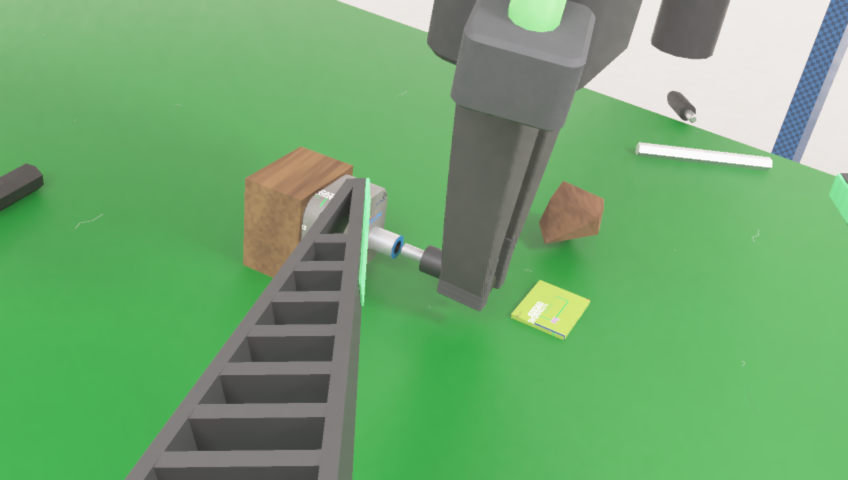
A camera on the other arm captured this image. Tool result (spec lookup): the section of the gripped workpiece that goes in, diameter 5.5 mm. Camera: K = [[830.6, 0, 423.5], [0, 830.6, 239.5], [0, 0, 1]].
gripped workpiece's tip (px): (402, 249)
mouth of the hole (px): (397, 247)
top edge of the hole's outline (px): (400, 240)
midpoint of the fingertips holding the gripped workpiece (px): (470, 287)
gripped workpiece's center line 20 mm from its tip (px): (445, 266)
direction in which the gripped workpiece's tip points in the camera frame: [-0.88, -0.34, 0.33]
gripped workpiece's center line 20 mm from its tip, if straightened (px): (445, 265)
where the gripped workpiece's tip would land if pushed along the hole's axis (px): (397, 247)
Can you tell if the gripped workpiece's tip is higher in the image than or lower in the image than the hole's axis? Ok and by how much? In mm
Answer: 0 mm
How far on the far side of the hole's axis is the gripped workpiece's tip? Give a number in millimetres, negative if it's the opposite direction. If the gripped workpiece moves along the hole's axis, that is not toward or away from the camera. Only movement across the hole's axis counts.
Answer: 0
